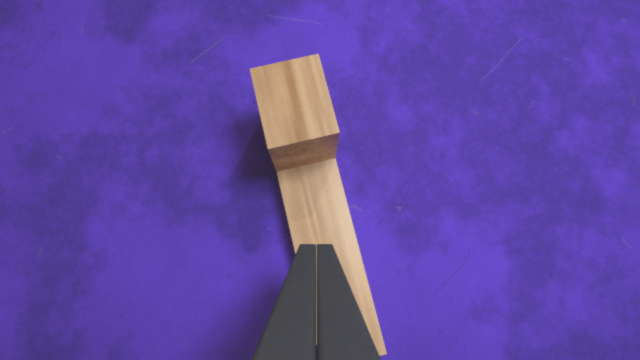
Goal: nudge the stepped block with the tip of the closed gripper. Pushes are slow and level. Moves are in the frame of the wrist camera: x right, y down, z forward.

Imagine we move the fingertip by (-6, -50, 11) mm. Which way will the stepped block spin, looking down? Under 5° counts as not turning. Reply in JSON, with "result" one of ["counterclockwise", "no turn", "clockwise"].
{"result": "no turn"}

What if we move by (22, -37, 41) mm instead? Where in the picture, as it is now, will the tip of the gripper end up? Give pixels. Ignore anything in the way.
(359, 167)

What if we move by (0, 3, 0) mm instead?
(316, 260)

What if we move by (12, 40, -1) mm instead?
(344, 351)

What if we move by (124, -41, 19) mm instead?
(587, 157)

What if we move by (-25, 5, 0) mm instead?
(255, 264)
